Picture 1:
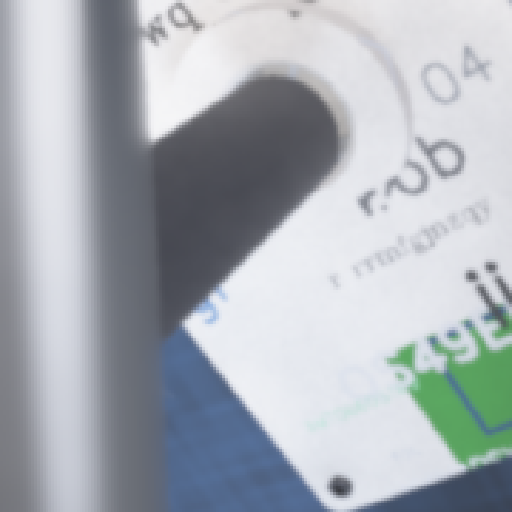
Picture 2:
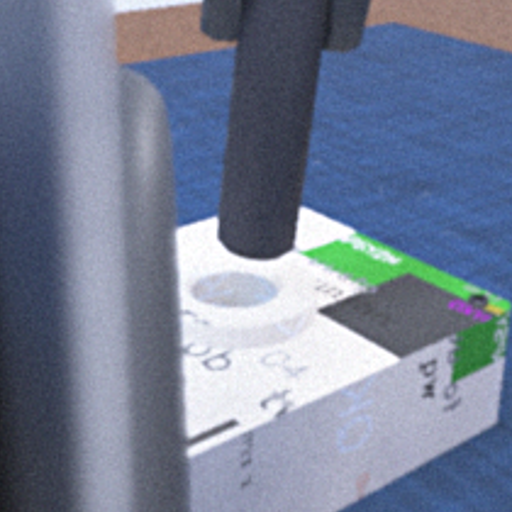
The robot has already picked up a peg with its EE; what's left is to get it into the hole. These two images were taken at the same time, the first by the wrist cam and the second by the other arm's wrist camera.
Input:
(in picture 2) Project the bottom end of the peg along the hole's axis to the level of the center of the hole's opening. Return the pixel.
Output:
(253, 292)
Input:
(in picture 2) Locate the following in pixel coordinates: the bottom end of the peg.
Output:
(254, 250)
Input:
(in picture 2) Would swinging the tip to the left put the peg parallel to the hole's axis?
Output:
no
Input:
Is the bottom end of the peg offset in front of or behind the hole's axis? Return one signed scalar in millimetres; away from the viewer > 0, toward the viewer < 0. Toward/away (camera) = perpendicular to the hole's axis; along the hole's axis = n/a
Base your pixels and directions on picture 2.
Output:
-2.8
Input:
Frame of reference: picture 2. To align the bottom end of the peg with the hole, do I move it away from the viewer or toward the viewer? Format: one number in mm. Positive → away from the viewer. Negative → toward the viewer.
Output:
+2.8
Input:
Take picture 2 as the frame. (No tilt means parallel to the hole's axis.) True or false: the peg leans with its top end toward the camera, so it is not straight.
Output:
False
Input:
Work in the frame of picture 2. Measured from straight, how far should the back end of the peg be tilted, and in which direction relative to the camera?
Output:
4°, toward the camera
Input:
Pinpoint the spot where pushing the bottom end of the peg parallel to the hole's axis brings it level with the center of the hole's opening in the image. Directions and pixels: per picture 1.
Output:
(305, 105)
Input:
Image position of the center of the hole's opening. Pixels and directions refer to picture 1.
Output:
(284, 129)
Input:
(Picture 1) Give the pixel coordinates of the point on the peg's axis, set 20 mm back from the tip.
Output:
(219, 184)
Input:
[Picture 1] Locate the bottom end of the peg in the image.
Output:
(285, 131)
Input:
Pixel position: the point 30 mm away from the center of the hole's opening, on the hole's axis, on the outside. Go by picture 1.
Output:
(205, 233)
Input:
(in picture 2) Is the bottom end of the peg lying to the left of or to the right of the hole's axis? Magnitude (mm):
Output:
4.0 mm right
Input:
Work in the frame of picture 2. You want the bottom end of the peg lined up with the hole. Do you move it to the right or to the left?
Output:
left
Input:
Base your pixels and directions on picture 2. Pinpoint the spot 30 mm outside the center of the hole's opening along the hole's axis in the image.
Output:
(235, 144)
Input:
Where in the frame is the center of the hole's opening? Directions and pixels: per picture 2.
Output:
(234, 285)
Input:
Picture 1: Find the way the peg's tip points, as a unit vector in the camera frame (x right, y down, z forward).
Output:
[0.45, -0.37, 0.81]
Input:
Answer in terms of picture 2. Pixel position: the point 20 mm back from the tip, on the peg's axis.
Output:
(266, 152)
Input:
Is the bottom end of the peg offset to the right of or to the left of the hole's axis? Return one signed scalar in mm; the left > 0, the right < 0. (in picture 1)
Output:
-2.7
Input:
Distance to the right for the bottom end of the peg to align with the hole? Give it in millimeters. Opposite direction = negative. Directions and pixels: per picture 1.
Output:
-2.7
